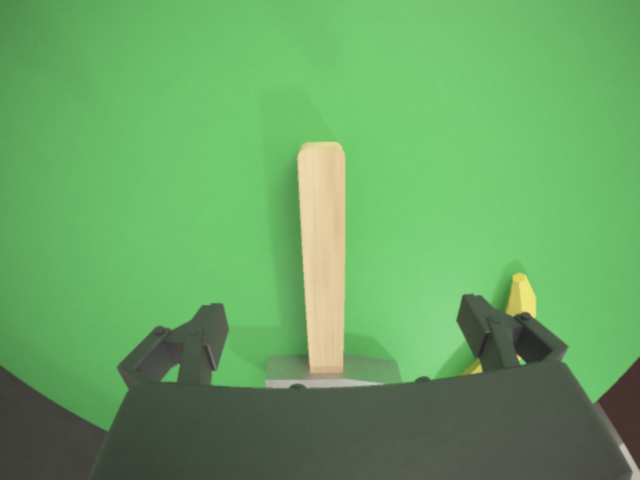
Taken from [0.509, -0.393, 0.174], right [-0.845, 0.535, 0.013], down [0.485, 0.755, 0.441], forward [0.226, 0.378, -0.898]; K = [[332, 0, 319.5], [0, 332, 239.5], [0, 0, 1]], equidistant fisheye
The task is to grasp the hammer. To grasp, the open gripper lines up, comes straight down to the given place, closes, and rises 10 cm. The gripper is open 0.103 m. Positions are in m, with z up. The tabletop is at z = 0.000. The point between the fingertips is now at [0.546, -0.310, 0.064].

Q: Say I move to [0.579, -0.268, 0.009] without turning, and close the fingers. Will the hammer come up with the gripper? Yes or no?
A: Yes

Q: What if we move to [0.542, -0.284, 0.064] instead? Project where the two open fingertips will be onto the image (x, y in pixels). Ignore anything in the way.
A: [269, 350] and [480, 337]

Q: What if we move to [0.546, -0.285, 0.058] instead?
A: [262, 342] and [468, 331]

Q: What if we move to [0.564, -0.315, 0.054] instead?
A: [198, 311] and [415, 306]

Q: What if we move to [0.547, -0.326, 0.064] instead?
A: [202, 292] and [447, 285]

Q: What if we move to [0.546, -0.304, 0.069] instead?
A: [234, 334] and [466, 324]

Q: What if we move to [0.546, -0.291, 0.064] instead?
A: [254, 344] and [469, 333]

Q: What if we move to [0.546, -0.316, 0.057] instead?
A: [221, 297] and [449, 289]

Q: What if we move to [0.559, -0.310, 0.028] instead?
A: [224, 284] and [415, 278]
